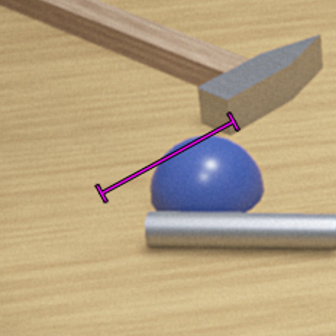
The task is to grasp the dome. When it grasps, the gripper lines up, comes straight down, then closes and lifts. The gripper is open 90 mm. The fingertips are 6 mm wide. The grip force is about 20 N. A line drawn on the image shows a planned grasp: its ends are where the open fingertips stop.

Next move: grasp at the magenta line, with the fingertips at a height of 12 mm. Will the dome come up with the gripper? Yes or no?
No
